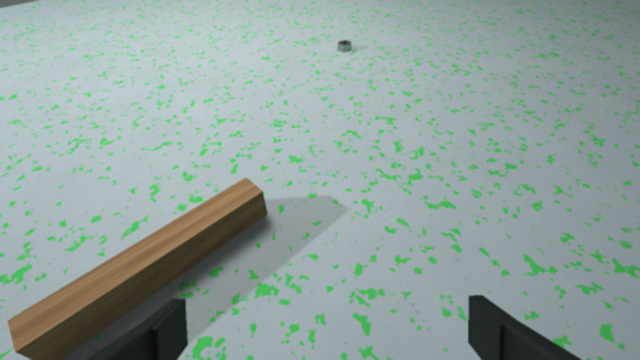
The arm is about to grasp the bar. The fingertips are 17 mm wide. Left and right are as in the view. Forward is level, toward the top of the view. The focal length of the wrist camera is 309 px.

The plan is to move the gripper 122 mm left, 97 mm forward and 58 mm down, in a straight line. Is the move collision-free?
No

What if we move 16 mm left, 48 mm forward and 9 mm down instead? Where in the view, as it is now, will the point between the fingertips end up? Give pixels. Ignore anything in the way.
(291, 227)

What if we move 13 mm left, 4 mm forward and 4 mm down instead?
(290, 312)
